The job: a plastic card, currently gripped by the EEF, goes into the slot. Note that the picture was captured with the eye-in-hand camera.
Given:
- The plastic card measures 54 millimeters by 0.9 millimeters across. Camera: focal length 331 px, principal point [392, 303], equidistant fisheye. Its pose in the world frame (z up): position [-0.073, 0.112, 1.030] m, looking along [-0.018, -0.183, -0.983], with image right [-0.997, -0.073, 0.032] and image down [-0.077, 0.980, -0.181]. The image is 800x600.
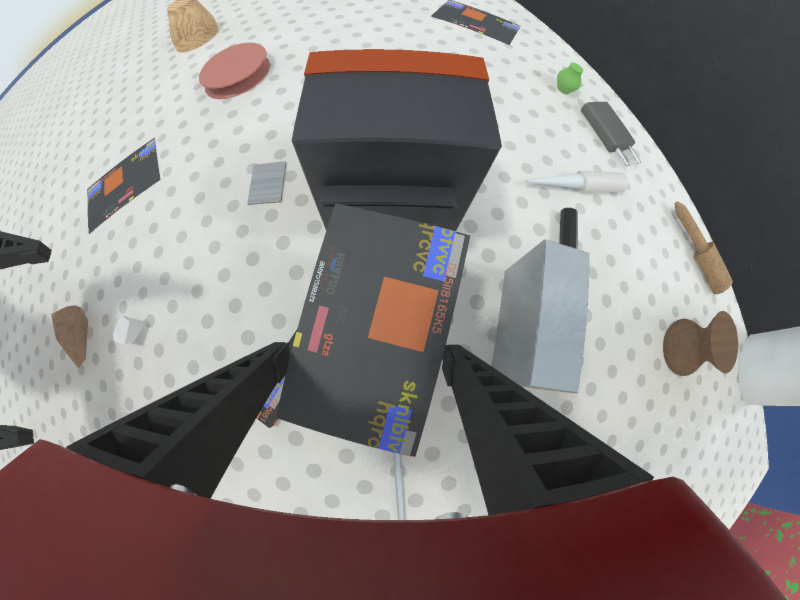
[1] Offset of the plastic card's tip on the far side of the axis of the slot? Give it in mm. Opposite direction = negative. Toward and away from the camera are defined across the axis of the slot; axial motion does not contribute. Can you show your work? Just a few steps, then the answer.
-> Tip at [402, 218], slot at [388, 205]
Gap along the axis ≈ 10.2 mm
Pushed straight in, it lands at [402, 195]
Its miss has a component of 10.3 px nearer to the camera
Scale that way ≈ 1.15 px/mm
Offset = 10.3 / 1.15 = 9.0 mm
So: -9.0
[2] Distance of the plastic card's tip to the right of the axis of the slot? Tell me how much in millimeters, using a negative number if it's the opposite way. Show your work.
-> Tip at [402, 218], slot at [388, 205]
Gap along the axis ≈ 10.2 mm
Pushed straight in, it lands at [402, 195]
Its miss has a component of 13.4 px to the right
Scale that way ≈ 2.45 px/mm
Offset = 13.4 / 2.45 = 5.5 mm
So: +5.5
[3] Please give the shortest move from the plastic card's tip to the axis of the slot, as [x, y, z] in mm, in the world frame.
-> [5.1, 0.4, -9.2]
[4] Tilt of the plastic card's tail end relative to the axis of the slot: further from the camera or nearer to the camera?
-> Further
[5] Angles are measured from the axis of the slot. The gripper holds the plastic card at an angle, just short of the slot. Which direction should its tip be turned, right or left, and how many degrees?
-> Left, 14 degrees
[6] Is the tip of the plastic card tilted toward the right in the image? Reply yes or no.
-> yes
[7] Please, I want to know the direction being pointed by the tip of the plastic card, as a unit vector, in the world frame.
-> [-0.18, -0.98, 0.06]
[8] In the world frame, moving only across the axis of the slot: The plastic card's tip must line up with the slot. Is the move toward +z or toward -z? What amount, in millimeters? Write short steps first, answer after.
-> Move to the right ≈ -5.5 mm, along [-1.00, -0.07, 0.04]
Move further from the camera ≈ 9.0 mm, along [-0.04, 0.00, -1.00]
z: -5.5 × 0.04 + 9.0 × -1.0 = -9.2 mm
So: -z, 9.2 mm
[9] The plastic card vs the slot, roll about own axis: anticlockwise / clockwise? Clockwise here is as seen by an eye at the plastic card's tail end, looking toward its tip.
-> Anticlockwise
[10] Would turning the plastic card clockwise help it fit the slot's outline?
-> Yes.
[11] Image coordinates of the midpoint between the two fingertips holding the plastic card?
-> [365, 356]
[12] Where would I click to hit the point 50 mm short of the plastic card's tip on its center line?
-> [368, 345]
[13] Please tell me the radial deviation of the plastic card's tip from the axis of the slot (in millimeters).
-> 10.6 mm
